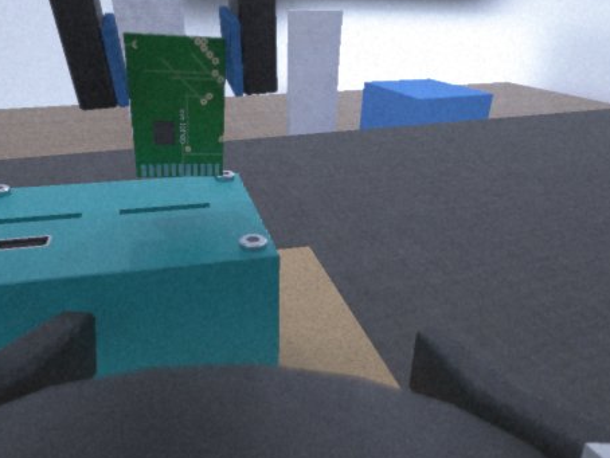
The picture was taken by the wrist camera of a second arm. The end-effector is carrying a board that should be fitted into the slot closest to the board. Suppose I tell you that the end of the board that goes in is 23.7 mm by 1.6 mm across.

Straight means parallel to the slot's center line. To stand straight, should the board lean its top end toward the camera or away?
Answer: away
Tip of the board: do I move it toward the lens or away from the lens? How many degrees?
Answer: Toward the lens, 9°
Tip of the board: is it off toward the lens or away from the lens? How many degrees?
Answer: Away from the lens, 9°
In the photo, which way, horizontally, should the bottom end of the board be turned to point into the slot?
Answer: Right
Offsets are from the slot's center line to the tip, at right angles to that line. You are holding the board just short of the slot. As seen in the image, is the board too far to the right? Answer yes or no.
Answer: Yes
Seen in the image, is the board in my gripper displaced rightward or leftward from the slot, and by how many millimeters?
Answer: Rightward, 5 mm
